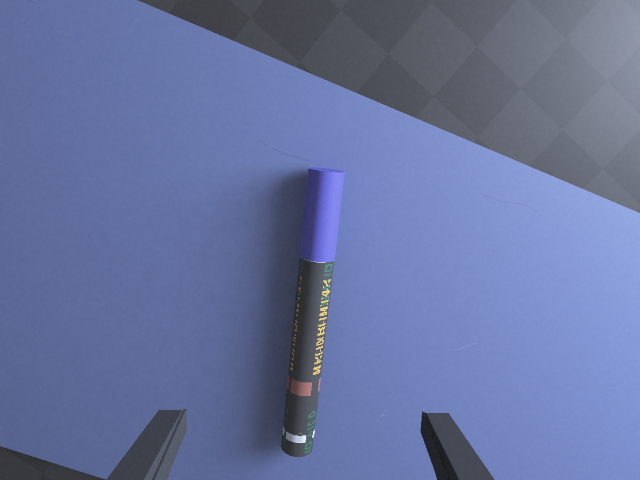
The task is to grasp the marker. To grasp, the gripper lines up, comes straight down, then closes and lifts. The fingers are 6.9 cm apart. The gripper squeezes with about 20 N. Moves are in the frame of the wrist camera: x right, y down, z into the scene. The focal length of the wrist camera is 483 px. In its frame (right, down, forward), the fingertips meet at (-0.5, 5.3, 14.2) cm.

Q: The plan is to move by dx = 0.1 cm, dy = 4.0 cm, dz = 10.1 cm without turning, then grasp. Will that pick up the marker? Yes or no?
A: Yes

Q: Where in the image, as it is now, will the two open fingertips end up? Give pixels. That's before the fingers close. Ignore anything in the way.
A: (245, 423) and (382, 424)

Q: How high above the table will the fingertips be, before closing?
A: 0.6 cm
